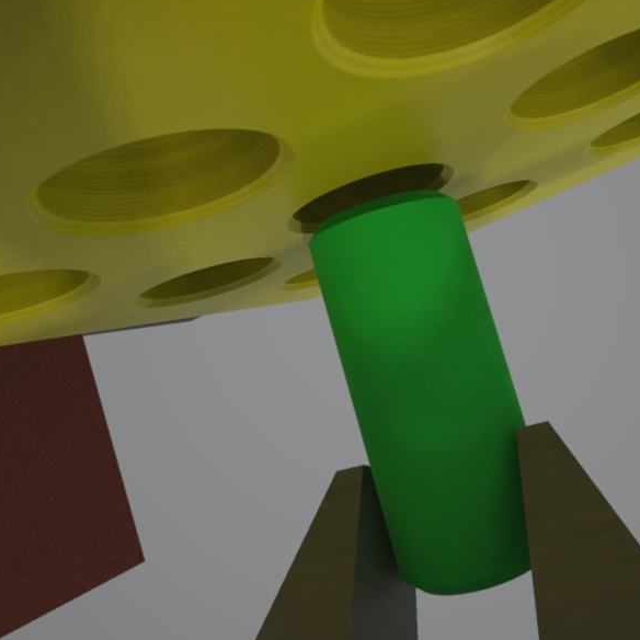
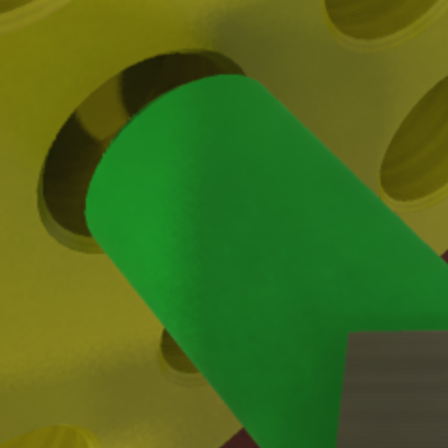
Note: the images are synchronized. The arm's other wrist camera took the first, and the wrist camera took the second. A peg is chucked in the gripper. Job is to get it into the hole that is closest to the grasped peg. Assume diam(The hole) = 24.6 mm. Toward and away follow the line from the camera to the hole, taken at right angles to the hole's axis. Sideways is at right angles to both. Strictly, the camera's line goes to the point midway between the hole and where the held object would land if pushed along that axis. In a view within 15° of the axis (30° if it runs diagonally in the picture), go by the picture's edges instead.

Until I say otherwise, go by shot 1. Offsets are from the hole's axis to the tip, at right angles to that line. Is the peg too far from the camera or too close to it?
Too far from the camera, by 1.8 mm.
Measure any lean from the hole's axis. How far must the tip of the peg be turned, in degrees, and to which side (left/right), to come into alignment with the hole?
2.5 degrees, left
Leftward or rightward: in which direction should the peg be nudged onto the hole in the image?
Leftward
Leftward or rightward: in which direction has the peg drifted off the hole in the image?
Rightward
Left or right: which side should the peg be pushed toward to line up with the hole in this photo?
left
